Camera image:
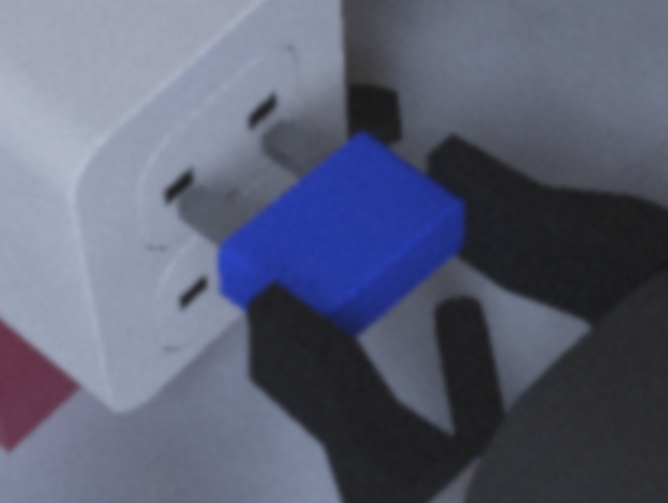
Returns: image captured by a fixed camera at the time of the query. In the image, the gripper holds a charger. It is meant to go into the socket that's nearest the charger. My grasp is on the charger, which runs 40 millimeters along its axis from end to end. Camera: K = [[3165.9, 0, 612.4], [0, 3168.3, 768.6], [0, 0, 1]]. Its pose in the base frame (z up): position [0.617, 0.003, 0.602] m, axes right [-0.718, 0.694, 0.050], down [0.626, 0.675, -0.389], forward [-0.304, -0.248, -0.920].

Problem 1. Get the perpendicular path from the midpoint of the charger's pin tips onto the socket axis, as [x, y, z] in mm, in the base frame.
[-0.1, 0.0, 3.6]
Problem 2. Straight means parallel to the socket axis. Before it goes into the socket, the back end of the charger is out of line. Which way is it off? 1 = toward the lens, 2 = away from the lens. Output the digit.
1
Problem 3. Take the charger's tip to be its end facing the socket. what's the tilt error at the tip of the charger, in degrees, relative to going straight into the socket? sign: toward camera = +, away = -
-3.1°
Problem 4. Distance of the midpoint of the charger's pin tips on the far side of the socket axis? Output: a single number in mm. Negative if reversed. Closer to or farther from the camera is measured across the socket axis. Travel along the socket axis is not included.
3.2
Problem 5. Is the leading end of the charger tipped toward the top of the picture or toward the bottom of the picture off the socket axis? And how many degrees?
2.1° down
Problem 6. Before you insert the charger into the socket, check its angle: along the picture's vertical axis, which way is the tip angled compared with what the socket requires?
Down
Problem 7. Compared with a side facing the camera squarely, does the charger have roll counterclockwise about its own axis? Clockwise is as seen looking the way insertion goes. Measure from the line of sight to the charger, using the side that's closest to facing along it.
No
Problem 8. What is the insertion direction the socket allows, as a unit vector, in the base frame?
[0.09, -1.00, 0.00]
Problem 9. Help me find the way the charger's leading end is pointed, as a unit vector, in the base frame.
[0.10, -0.99, -0.06]
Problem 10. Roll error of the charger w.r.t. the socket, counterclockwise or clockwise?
Clockwise
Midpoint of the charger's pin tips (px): (229, 166)
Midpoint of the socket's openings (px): (220, 148)
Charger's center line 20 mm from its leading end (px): (309, 224)
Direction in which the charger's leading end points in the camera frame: [-0.77, -0.58, 0.27]
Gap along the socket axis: 1.9 mm
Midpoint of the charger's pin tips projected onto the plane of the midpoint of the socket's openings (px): (221, 160)
